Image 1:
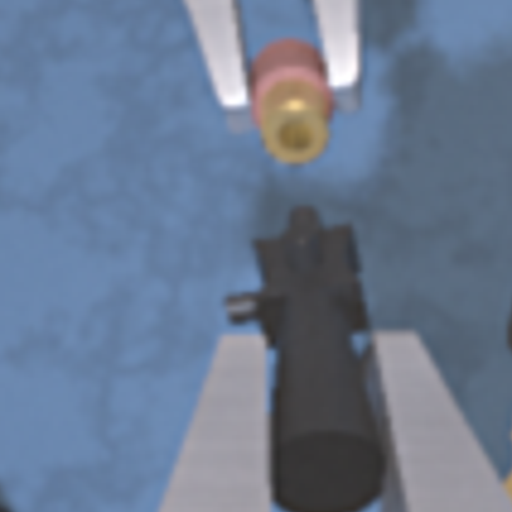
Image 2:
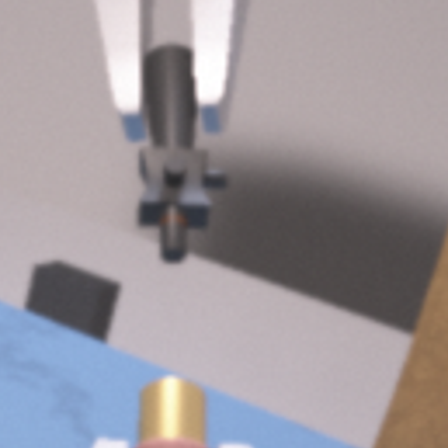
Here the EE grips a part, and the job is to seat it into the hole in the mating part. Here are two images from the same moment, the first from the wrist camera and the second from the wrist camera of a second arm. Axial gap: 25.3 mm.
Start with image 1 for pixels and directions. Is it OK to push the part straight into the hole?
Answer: Yes. It's lined up and straight, so guide it straight in.
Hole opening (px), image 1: (295, 135)
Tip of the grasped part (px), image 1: (303, 219)
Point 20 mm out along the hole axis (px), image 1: (302, 200)
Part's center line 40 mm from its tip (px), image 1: (321, 419)
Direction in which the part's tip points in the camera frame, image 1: [0.03, -0.49, 0.87]
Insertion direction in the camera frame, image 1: [0.03, -0.49, 0.87]
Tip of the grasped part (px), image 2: (173, 256)
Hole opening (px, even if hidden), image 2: (172, 392)
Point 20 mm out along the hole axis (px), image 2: (173, 283)
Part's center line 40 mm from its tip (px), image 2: (172, 94)
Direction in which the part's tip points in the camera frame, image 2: [-0.07, 0.84, -0.54]
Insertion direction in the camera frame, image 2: [-0.06, 0.84, -0.54]
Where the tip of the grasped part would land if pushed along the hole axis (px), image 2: (172, 392)
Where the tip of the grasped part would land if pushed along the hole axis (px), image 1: (295, 134)
